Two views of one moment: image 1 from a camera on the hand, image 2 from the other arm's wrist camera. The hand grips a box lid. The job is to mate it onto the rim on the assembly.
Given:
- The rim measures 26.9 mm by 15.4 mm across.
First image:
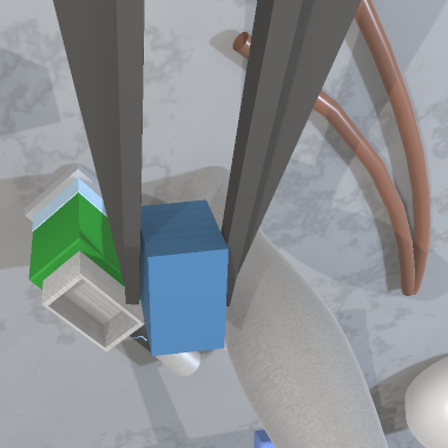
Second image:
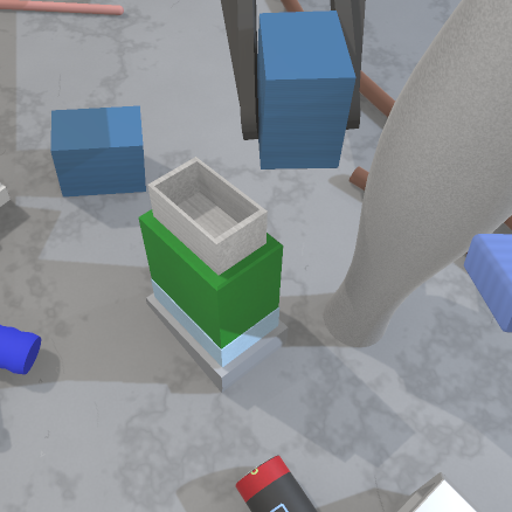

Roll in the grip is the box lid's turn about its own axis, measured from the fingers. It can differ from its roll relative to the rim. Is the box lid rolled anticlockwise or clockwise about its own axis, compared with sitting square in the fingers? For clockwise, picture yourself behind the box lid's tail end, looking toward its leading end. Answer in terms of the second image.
anticlockwise
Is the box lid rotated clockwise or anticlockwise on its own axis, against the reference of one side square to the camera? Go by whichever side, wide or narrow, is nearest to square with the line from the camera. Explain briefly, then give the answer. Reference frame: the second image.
Across its leading end, its midline runs from [257, 132] to [330, 131]
Square to the camera, that would run from [257, 129] to [330, 134]
So it's rolled about 9° anticlockwise
Answer: anticlockwise
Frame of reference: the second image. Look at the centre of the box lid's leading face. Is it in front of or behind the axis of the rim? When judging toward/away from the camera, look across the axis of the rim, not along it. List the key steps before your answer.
The second image: leading end at [293, 132], rim at [205, 197]
The first image: leading end at [171, 250], rim at [94, 314]
Let g be the gap along the axis, d the offset away from the second image's camera, and s the offset to the right in the second image
s ≈ 21.8 mm
In the second image it looks 14.7 mm out along the axis: 0.73 g + 0.68 d - 0.08 s = 14.7
In the first image it looks -15.9 mm out along the axis: 0.65 g - 0.76 d = -15.9
Solving: g = 1.7 mm, d = 22.4 mm
Answer: behind
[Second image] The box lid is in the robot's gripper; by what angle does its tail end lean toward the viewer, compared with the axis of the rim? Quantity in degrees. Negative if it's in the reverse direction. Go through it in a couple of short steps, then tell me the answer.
Leading end at [293, 132]
20 mm back along its center line: [301, 59]
If it were straight, that would be at [299, 60]
The difference has a component of 1.5 px away from the viewer
At about 2.38 px/mm, that's 1.5 / 2.38 = 0.6 mm
Its tail end leans asin(0.6 / 20) = 2° that way, so its leading end points toward the viewer
Answer: -2
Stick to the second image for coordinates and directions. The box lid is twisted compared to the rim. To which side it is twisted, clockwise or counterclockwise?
Clockwise
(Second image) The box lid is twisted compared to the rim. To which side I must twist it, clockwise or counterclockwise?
Counterclockwise
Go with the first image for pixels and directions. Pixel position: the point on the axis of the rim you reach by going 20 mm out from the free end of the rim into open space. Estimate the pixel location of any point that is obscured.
[96, 364]
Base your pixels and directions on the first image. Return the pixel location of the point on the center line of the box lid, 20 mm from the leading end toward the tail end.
[185, 295]
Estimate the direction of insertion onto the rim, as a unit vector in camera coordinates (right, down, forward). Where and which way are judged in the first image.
[-0.09, -0.55, 0.83]
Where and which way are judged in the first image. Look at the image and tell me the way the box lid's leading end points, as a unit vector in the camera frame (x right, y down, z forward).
[-0.12, -0.52, 0.85]
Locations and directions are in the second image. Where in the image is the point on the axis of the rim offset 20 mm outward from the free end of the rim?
[199, 128]
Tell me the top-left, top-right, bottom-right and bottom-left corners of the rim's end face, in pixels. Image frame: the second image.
[147, 184], [195, 156], [267, 211], [216, 244]
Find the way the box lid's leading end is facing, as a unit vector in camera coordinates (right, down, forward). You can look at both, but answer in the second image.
[0.05, 0.64, 0.77]
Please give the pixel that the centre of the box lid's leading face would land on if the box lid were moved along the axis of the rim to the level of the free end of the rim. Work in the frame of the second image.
[293, 136]
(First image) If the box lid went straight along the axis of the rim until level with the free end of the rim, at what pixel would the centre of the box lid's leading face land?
[170, 247]
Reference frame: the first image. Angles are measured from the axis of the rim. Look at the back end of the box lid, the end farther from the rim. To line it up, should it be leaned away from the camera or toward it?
Away
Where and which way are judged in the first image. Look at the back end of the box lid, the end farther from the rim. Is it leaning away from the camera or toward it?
Toward it
